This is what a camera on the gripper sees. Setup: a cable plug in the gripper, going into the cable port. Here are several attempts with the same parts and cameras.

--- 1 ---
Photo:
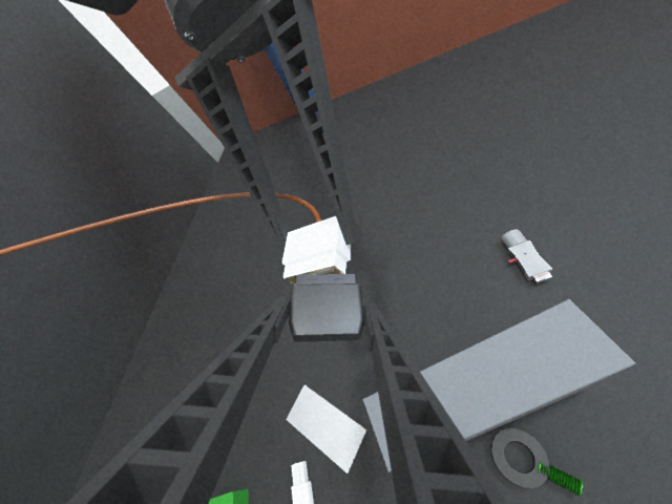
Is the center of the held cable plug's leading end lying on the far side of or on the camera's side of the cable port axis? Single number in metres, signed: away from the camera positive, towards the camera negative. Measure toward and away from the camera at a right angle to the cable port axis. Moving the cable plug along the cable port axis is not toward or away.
-0.0073
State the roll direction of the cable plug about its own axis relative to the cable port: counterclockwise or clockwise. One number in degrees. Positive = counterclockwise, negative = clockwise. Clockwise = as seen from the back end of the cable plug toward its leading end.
-34
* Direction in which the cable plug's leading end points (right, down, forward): [-0.04, -0.81, 0.59]

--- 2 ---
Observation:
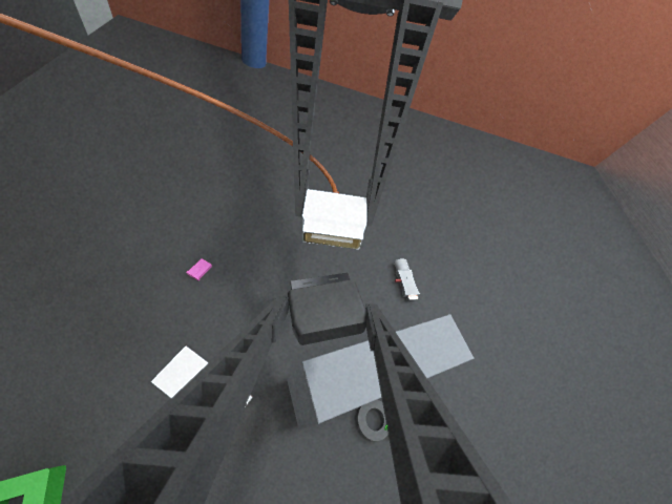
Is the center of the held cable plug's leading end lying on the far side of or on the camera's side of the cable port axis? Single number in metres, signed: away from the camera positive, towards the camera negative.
-0.0004
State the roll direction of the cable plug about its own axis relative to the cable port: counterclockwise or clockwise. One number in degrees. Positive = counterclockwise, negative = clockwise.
4
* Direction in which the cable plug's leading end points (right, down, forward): [-0.24, -0.68, 0.70]

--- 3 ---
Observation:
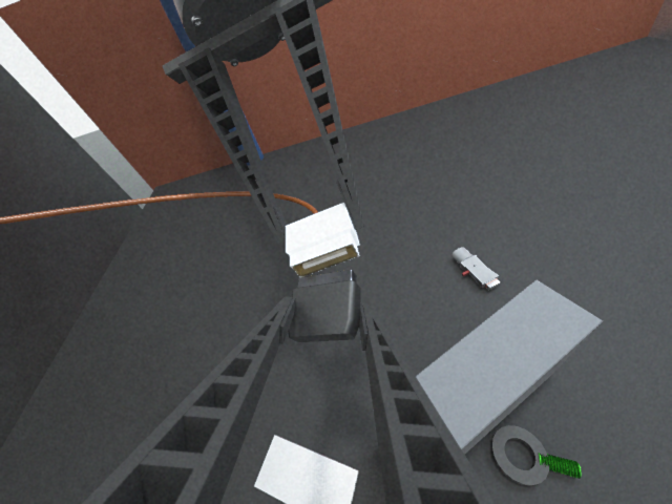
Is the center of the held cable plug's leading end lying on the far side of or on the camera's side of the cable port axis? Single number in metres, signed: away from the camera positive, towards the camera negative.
0.0062
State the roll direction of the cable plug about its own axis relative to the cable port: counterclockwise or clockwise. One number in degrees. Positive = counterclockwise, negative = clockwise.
4
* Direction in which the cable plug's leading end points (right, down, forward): [0.07, -0.84, 0.54]

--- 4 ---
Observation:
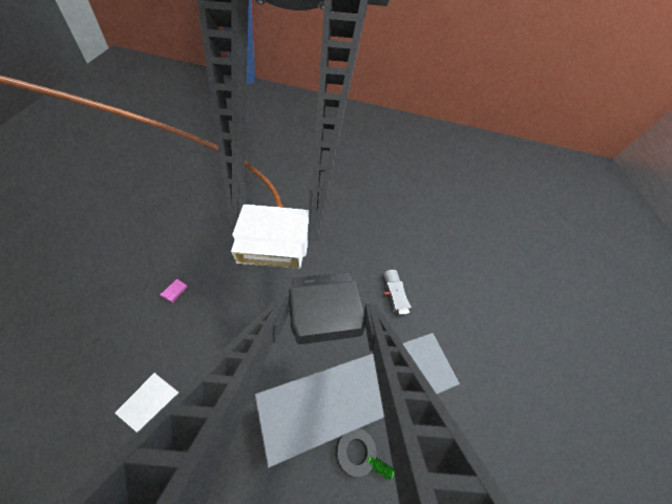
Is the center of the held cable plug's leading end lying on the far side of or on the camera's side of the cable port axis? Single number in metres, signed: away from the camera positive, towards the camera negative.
0.0002
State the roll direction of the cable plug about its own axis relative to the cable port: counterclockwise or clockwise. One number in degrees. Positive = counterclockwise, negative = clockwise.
0
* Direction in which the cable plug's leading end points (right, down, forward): [-0.16, -0.77, 0.62]

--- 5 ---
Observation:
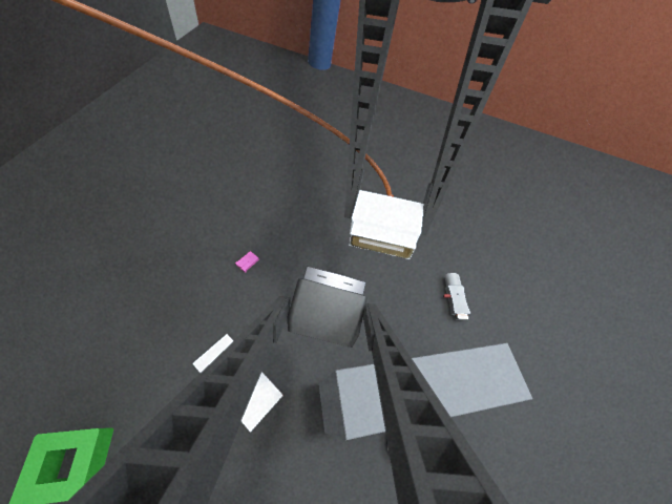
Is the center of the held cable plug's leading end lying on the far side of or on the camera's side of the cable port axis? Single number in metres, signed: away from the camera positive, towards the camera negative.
0.0010
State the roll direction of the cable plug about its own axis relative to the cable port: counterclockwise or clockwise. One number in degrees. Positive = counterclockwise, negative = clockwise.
-10
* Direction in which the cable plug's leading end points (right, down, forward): [0.23, -0.92, 0.31]

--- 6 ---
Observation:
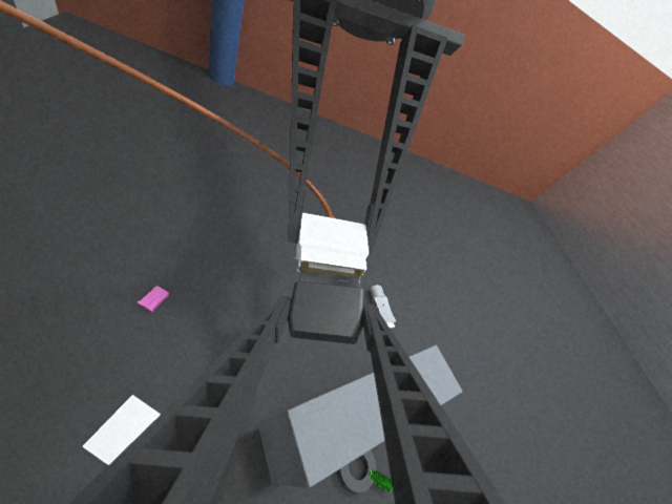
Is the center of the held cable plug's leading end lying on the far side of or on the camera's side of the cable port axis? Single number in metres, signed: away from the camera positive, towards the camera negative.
0.0025
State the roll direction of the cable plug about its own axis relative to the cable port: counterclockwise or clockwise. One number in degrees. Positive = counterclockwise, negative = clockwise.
12
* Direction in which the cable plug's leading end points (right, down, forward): [0.09, -0.80, 0.60]

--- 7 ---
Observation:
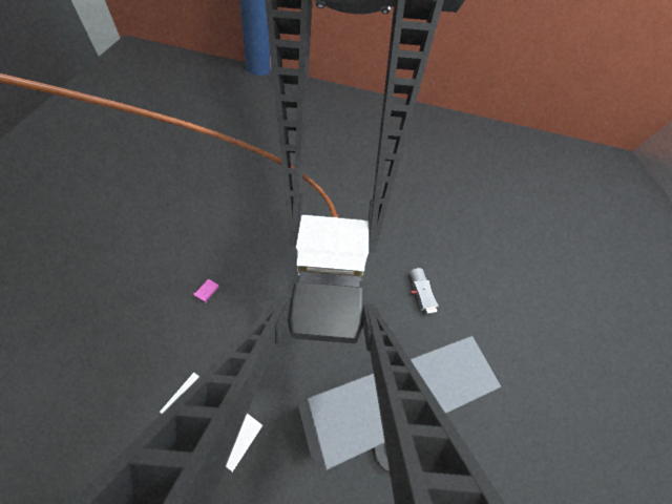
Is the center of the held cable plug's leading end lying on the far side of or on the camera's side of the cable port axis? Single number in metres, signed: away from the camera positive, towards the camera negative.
0.0000
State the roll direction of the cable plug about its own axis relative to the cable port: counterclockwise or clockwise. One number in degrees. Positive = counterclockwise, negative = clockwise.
0
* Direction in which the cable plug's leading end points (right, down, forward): [0.07, -0.84, 0.54]

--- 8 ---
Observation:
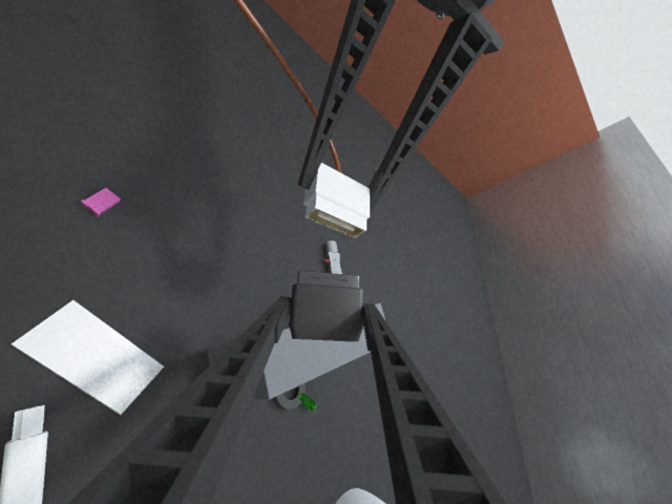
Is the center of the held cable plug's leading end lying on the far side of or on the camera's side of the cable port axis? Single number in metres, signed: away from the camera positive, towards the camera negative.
-0.0015
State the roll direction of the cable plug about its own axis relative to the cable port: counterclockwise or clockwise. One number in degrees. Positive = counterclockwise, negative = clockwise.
23
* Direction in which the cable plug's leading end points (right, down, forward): [0.04, -0.94, 0.33]
